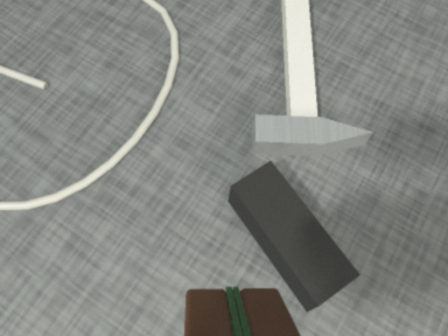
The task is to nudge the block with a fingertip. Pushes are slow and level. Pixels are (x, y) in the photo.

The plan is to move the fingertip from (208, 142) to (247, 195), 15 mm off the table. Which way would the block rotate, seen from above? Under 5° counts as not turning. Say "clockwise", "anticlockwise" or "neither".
neither
